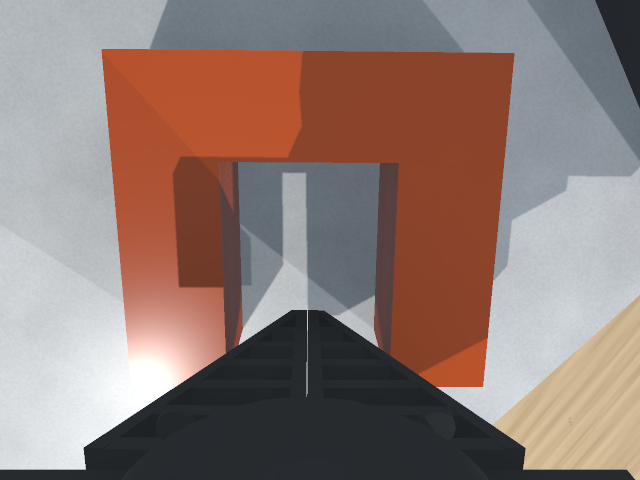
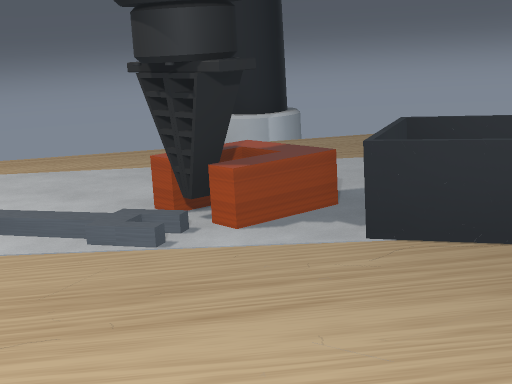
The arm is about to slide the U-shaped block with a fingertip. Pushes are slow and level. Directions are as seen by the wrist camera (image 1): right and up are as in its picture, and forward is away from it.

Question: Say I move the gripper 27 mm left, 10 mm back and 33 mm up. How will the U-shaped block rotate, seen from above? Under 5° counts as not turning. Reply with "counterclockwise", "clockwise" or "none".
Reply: clockwise

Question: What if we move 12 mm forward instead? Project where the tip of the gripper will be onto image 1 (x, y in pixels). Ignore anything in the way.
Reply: [308, 326]

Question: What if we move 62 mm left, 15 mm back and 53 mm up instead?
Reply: [54, 127]

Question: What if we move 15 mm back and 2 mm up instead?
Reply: [306, 335]
